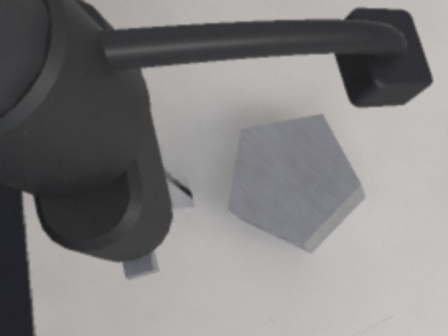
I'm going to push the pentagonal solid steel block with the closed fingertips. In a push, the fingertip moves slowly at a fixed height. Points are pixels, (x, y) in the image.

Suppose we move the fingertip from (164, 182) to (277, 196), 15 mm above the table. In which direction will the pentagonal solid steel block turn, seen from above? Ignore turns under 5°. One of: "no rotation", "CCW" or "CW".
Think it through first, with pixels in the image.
In the image, it goes mostly right.
The center of mass is at (296, 182).
The push's line passes below the center of mass.
Pushing right, below the center of mass, turns it counterclockwise.
Answer: CCW
